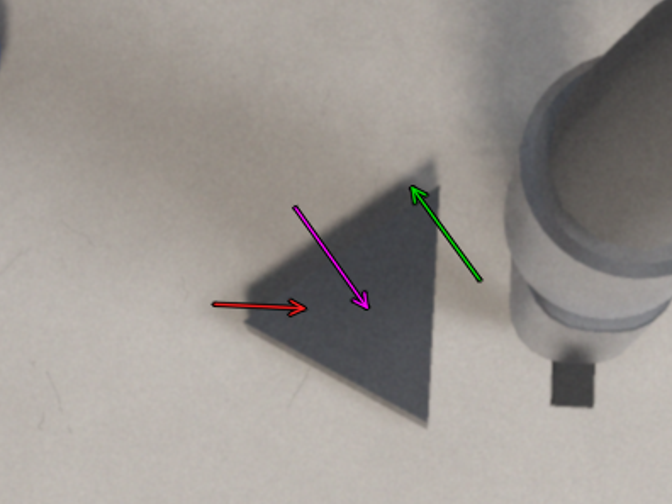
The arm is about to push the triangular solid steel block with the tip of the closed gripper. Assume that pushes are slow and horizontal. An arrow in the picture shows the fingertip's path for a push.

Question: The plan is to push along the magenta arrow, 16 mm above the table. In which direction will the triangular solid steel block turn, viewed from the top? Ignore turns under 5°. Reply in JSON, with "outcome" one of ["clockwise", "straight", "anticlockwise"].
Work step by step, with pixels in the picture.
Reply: The push goes from (295, 207) to (366, 307).
In the picture, it goes mostly down.
The center of mass is at (371, 314).
The push's line passes through the center of mass.
Pushing down, through the center of mass, slides it with almost no turn.
Answer: {"outcome": "straight"}
